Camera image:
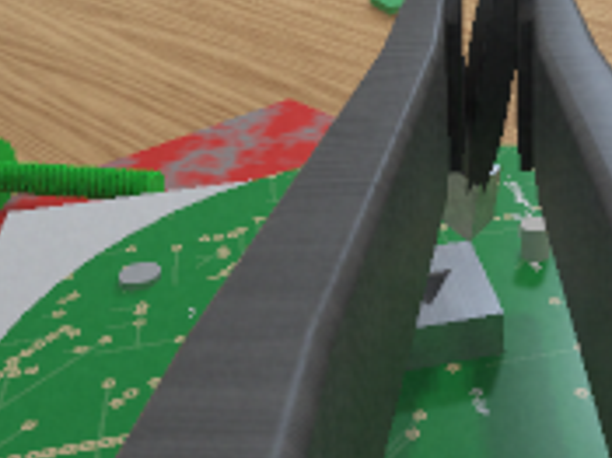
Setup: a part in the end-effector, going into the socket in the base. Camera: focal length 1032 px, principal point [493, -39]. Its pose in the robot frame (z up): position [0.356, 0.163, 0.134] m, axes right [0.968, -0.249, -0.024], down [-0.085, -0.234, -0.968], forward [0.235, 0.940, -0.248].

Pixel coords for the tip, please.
[465, 226]
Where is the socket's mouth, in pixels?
[422, 284]
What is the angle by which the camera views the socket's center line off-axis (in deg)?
58°
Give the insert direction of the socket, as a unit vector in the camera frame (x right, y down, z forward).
[0.02, 0.97, 0.25]
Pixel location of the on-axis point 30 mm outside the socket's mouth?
[414, 114]
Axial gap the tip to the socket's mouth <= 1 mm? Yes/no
No
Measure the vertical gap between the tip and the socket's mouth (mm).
14 mm
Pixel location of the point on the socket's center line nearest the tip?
[419, 209]
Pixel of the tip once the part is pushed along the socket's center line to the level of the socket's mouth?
[468, 303]
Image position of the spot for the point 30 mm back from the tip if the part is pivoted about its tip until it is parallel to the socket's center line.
[459, 43]
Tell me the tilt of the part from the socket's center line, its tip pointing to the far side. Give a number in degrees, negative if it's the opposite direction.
-2
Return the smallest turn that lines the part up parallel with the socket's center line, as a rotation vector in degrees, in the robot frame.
[0, -10, 0]
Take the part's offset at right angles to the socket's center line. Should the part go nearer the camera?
No
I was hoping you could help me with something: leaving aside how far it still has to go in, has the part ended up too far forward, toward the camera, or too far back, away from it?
forward
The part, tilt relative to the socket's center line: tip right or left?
Left
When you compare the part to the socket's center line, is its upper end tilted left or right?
Right
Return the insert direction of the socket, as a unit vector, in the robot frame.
[0.00, 0.00, -1.00]
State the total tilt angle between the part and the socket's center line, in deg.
10°
